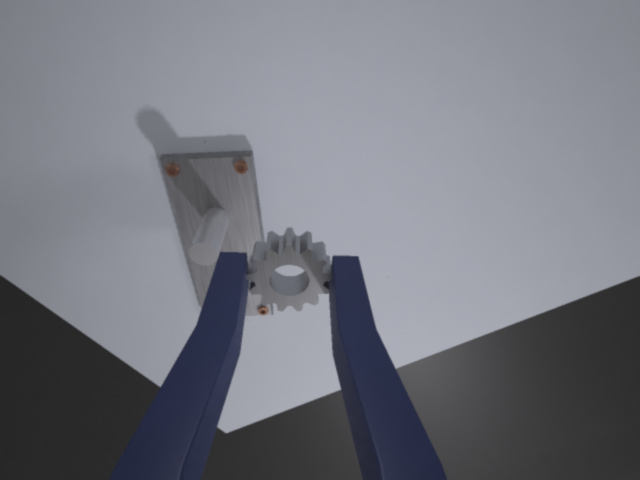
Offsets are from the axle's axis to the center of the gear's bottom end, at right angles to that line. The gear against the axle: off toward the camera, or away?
toward the camera

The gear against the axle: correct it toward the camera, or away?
away

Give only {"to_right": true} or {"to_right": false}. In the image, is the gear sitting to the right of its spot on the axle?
{"to_right": true}
